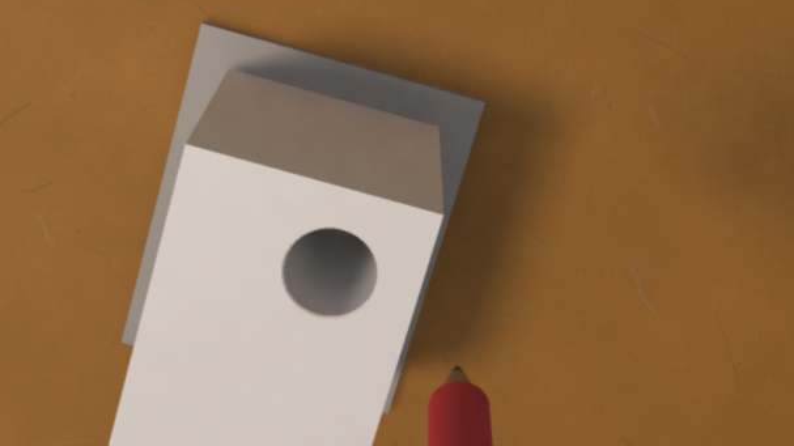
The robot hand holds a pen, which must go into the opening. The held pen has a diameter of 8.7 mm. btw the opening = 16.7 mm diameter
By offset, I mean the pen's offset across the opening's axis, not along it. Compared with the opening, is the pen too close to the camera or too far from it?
Too close

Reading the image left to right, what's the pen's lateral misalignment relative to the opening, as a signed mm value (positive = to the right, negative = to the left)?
+21.2 mm

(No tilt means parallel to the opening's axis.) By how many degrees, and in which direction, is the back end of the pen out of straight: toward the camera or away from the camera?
4°, away from the camera

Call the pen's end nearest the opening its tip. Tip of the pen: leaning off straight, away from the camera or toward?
Toward

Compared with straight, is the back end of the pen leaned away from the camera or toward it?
Away from the camera
